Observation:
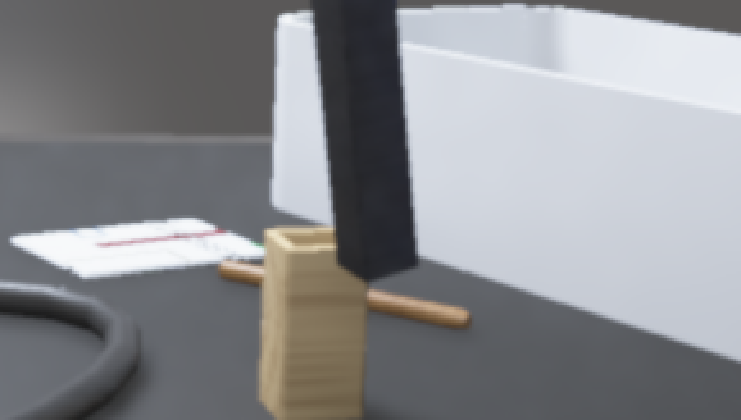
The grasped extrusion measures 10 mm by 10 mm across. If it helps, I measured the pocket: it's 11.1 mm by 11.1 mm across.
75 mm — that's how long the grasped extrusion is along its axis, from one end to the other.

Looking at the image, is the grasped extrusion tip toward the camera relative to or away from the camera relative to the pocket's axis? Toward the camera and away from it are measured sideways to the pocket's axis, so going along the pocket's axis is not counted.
Toward
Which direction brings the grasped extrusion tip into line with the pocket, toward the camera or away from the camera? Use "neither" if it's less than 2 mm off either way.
Away
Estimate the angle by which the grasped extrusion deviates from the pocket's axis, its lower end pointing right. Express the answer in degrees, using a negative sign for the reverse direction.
7
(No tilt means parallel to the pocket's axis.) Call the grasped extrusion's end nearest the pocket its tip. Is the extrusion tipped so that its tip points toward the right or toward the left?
Its tip points toward the right.
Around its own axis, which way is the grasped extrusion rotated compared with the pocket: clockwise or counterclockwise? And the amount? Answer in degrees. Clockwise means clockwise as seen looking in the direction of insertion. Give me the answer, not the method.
Counterclockwise, 11 degrees
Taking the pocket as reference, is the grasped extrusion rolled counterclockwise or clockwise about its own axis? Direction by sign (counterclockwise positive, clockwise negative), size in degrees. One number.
11
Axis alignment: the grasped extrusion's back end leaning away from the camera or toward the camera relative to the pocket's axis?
Toward
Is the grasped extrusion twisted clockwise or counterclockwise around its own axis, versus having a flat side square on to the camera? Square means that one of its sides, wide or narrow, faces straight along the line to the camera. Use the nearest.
Counterclockwise
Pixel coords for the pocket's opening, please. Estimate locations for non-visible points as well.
[317, 238]
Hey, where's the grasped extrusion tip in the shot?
[378, 265]
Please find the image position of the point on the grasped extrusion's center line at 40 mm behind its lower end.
[355, 21]
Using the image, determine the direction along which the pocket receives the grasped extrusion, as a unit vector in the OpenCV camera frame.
[-0.05, 0.98, 0.19]
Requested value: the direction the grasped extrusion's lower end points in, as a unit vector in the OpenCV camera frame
[0.08, 0.93, 0.35]
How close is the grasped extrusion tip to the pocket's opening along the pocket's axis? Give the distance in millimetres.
1.5 mm
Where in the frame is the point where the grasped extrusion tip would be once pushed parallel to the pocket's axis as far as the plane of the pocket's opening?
[377, 274]
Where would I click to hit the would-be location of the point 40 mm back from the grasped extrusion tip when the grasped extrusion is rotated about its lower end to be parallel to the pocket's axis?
[389, 12]
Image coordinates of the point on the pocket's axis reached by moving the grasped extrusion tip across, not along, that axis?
[317, 230]
